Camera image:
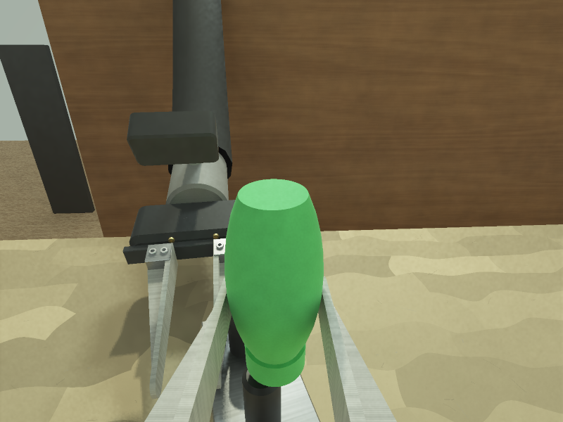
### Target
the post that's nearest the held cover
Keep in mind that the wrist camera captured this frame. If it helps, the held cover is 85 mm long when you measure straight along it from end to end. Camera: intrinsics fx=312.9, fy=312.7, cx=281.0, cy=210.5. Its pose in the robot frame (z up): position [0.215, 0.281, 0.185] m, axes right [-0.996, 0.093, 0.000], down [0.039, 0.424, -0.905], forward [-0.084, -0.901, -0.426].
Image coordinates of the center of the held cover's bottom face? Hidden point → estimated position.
(275, 358)
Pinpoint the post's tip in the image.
(261, 374)
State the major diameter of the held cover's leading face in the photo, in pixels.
59 px
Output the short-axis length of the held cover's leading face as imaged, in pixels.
53 px
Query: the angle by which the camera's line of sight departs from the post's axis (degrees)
37 deg
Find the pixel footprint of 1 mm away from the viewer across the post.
1.9
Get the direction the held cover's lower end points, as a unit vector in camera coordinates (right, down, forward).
[0.00, 0.87, 0.49]
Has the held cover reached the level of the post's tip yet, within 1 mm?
No
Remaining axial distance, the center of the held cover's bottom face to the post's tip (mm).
6.6 mm
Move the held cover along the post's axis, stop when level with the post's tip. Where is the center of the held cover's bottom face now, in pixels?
(275, 368)
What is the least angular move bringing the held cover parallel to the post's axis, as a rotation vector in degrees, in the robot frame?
[4, 0, 0]
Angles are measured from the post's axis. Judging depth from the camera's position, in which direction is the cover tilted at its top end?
Toward the camera's position
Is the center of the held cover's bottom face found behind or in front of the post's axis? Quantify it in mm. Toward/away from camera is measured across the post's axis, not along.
Behind, 2.7 mm
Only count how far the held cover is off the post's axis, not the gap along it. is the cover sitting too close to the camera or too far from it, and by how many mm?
too far from the camera, 2.7 mm
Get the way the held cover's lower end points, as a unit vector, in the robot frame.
[-0.01, -0.07, -1.00]
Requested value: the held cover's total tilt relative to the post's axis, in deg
4 deg
